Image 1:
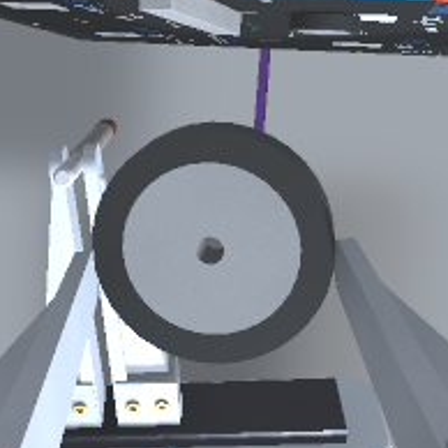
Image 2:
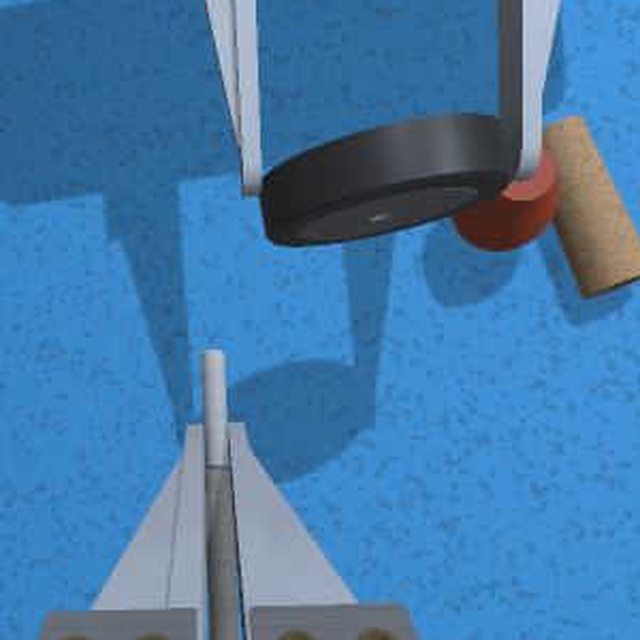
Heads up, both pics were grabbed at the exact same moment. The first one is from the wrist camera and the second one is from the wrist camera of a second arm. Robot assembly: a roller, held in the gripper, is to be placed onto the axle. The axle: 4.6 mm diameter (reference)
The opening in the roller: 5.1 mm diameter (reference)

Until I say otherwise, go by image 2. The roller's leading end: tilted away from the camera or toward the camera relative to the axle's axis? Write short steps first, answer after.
Leading end at [384, 216]
10 mm back along its center line: [374, 162]
If it were straight, that would be at [382, 161]
The difference has a component of 0.6 px toward the camera
At about 1.8 px/mm, that's 0.6 / 1.8 = 0.3 mm
Its tail end leans asin(0.3 / 10) = 2° that way, so its leading end points away from the camera
=> Away

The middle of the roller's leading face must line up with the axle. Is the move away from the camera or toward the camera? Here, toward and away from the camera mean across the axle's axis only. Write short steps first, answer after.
Image 2: leading end at [384, 216], axle at [212, 350]
Image 1: leading end at [216, 235], axle at [62, 178]
Let g be the gap along the axis, d the offset away from image 2's camera, and s the offset to the right in image 2
s ≈ 32.9 mm
In image 2 it looks 22.8 mm out along the axis: 1.0 g - 0.07 d + 0.01 s = 22.8
In image 1 it looks -11.0 mm out along the axis: 0.24 g - 0.75 d - 0.61 s = -11.0
Solving: g = 22.1 mm, d = -5.0 mm
=> Away

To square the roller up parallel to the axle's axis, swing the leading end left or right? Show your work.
Leading end at [384, 216]
10 mm back along its center line: [374, 162]
If it were straight, that would be at [382, 161]
The difference has a component of 7.7 px left
At about 5.7 px/mm, that's 7.7 / 5.7 = 1.4 mm
Its tail end leans asin(1.4 / 10) = 8° that way, so its leading end points right
=> Left
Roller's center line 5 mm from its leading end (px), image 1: [213, 243]
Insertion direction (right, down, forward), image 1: [0.07, -0.23, 0.97]
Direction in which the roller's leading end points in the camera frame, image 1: [0.20, -0.26, 0.95]
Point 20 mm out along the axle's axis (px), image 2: [208, 247]
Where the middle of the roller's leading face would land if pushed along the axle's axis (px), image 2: [389, 338]
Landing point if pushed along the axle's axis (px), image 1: [214, 209]

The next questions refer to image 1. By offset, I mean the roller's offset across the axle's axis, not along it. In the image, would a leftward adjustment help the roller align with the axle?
Yes

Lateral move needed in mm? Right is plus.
-32.6 mm

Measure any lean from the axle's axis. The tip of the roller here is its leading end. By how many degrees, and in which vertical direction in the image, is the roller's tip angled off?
2° up
